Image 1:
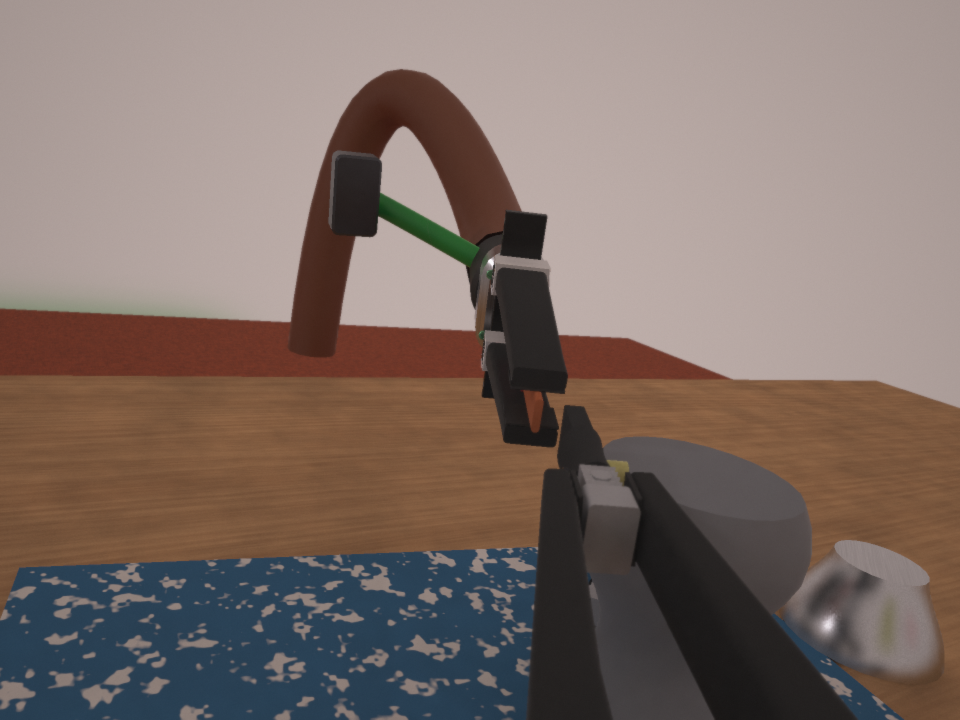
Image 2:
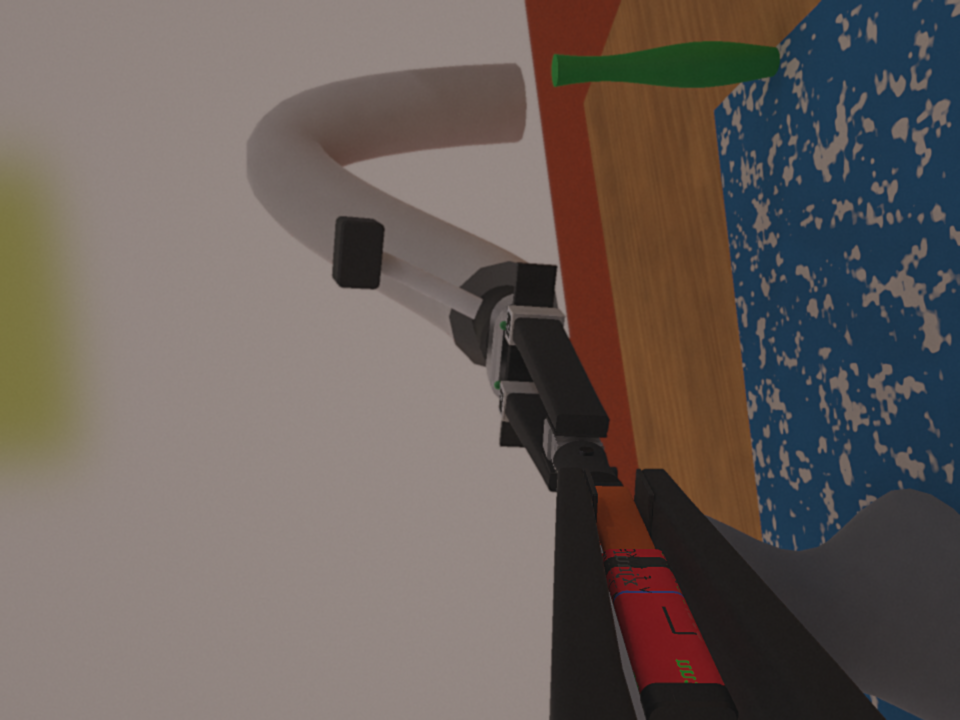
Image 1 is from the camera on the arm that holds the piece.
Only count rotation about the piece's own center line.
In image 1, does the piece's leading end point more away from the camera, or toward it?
Away
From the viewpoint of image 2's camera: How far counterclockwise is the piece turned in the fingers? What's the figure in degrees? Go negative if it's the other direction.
3
